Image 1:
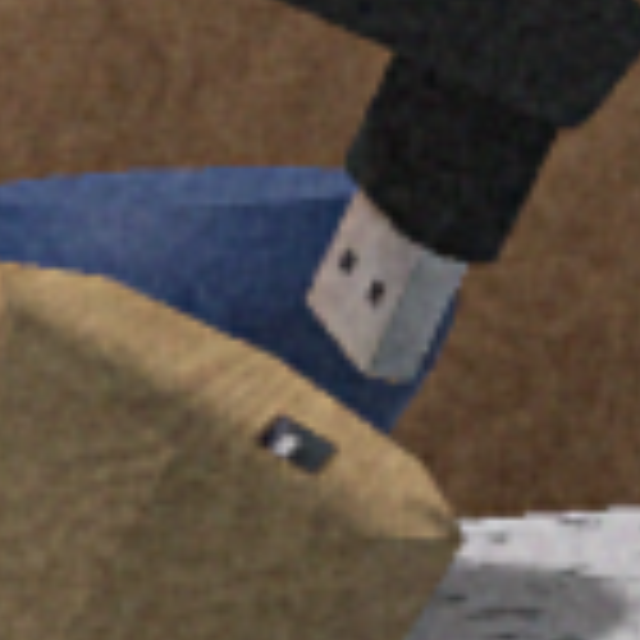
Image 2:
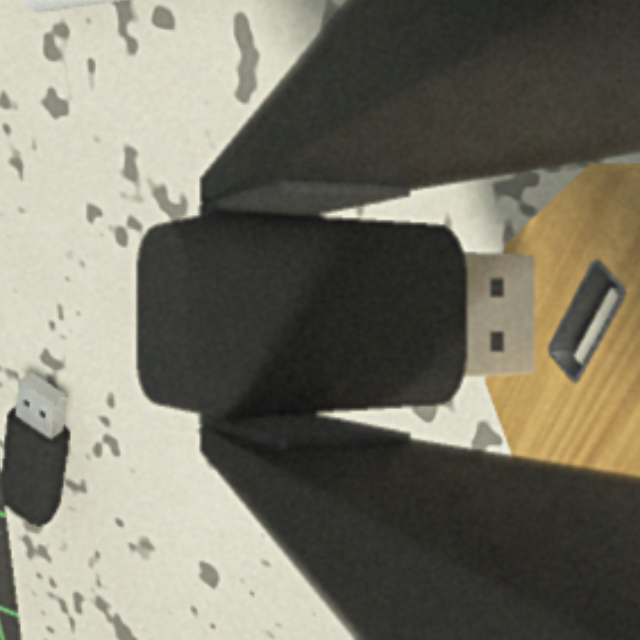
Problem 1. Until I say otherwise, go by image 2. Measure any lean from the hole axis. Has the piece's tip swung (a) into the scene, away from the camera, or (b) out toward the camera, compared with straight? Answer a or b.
a

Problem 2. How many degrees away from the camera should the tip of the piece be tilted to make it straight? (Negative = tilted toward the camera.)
-10°

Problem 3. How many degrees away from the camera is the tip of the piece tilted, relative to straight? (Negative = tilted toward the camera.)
10°

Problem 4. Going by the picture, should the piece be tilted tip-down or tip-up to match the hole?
tip-up

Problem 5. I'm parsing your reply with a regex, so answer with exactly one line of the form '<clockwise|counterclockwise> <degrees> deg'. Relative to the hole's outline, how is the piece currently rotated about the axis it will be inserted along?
counterclockwise 40 deg

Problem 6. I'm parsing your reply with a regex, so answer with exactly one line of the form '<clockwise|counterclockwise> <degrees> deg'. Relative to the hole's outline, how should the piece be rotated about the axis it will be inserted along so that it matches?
clockwise 40 deg

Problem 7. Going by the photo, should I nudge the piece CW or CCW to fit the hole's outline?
Nudge it 40° CW.

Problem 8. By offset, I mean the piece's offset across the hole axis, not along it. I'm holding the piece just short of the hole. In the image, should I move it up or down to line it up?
down

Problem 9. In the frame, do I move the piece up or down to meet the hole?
down

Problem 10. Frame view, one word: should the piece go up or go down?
down

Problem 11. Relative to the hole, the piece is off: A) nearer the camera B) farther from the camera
A

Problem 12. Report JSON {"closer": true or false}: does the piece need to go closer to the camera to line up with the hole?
{"closer": false}

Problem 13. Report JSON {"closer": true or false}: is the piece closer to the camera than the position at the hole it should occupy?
{"closer": true}
